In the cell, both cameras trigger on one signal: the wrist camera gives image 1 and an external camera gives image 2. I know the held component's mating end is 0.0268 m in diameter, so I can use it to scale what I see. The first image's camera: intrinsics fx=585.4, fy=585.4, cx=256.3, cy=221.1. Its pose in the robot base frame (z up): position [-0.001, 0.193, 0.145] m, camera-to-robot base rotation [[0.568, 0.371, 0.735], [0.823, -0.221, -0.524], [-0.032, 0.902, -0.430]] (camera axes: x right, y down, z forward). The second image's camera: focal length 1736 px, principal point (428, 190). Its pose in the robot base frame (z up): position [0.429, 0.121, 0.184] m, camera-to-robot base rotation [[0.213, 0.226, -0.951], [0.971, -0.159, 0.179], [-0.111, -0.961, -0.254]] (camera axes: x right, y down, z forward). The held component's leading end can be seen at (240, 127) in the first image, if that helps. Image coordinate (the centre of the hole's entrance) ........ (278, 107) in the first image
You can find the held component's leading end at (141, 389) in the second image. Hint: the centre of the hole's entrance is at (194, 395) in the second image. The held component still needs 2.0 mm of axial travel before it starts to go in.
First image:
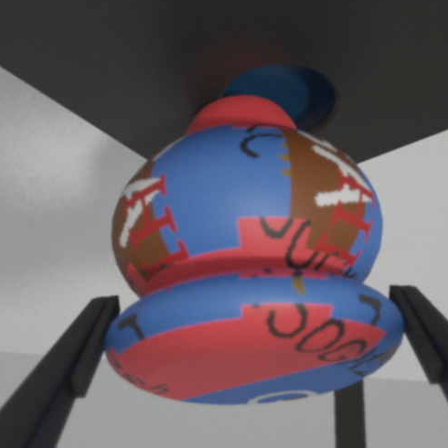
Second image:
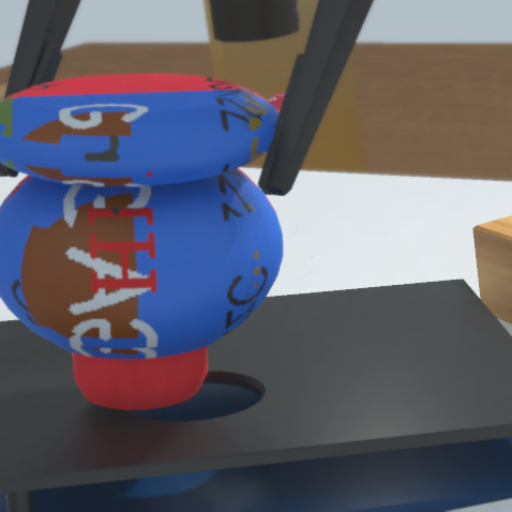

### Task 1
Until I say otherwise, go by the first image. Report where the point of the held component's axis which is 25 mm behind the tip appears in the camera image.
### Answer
(246, 217)
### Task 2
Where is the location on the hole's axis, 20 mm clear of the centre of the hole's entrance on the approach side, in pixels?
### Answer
(283, 178)
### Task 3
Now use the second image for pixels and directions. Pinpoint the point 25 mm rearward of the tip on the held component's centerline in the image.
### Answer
(137, 270)
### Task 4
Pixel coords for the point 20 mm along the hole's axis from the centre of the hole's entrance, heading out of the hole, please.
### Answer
(187, 300)
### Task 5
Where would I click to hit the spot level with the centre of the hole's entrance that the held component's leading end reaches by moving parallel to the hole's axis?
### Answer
(142, 398)
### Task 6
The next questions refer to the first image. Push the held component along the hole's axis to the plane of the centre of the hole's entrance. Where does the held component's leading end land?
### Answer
(240, 121)
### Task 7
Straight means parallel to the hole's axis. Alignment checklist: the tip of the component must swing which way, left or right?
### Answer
right
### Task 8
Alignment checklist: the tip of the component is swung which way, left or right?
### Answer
left
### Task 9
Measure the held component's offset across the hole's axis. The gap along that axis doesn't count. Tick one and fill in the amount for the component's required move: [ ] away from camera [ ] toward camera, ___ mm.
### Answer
Toward camera, 4.6 mm
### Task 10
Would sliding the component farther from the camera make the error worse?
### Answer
Yes
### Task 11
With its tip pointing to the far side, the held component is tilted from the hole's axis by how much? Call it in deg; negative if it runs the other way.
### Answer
1
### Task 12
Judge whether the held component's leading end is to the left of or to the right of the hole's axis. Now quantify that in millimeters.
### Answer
9.3 mm left
